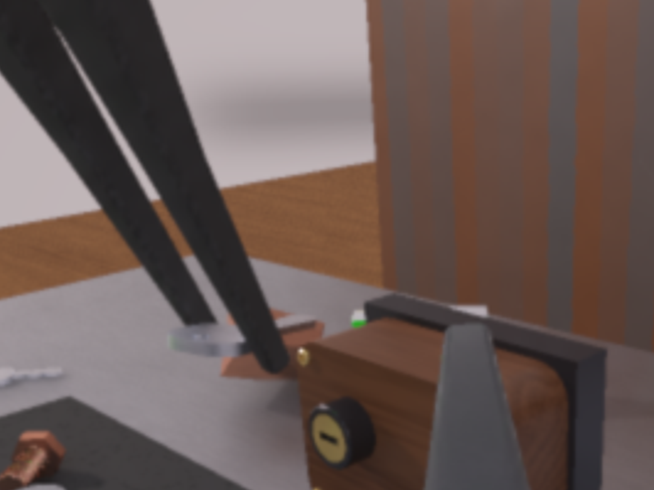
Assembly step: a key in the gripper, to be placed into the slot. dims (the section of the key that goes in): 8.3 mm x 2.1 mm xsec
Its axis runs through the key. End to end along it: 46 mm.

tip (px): (309, 319)
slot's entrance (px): (328, 438)
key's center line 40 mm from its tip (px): (205, 342)
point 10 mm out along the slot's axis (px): (300, 450)
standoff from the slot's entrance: 3.9 mm
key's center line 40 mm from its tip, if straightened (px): (174, 359)
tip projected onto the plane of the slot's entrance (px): (321, 316)
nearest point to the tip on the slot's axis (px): (317, 442)

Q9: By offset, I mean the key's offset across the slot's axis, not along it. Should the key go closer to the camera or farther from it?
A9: Farther

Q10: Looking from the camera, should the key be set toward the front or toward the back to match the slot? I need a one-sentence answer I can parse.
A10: It should be set toward the back.

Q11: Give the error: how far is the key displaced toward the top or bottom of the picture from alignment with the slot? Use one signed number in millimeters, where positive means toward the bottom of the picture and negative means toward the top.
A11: -32.1 mm

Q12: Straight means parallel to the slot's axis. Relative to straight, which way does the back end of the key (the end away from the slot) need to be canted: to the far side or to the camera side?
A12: Far side

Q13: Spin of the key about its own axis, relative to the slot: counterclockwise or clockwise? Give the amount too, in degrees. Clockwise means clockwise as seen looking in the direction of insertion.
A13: Hard to tell from this view: probably between 31° clockwise and 5° counterclockwise. A closer look or another angle would help.
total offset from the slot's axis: 36.4 mm
